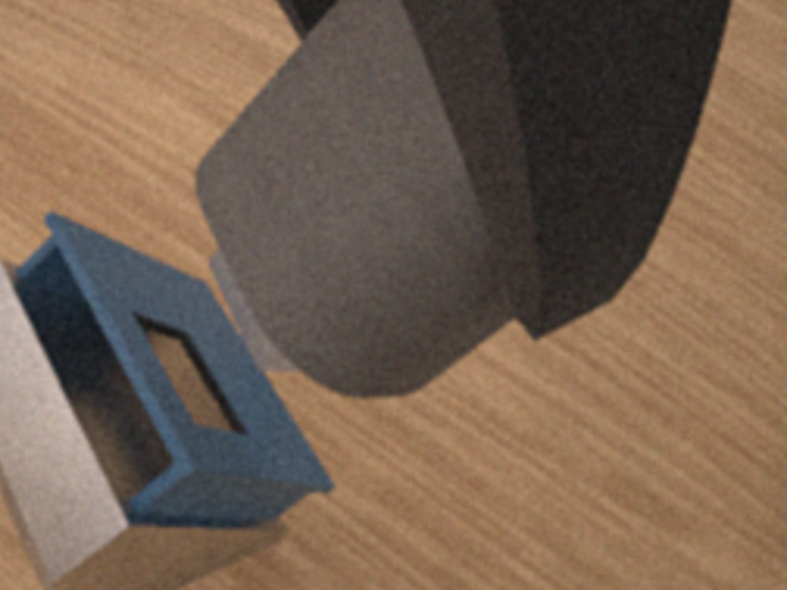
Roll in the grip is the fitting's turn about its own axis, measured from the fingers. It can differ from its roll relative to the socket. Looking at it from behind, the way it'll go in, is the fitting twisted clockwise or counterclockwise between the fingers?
counterclockwise
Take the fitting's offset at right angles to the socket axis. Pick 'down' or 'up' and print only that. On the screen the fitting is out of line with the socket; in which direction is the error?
down
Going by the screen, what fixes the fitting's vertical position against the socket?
Bring it higher
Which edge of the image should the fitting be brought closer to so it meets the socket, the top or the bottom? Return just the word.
top
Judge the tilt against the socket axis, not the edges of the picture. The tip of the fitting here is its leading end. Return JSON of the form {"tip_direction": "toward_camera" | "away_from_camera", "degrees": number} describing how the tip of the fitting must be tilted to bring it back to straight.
{"tip_direction": "toward_camera", "degrees": 19}
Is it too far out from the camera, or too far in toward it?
Too far in toward the camera, 5.6 mm.
